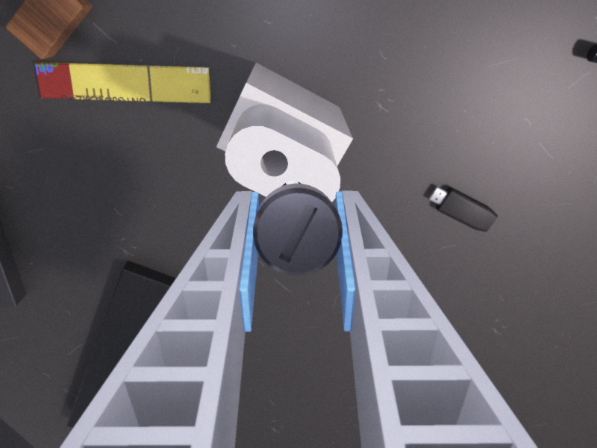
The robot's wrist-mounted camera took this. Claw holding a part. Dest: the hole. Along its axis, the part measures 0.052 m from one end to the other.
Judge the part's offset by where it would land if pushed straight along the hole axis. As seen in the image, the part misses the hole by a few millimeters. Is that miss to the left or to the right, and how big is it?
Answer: To the right, 5.9 mm

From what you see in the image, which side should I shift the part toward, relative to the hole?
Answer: The left

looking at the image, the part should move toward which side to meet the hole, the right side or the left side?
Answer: the left side

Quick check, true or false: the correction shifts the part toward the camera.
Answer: False

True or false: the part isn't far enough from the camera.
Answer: True

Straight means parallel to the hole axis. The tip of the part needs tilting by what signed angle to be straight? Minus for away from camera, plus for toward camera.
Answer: +14°

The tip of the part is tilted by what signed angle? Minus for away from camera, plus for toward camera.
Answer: -14°

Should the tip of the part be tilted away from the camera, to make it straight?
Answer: No
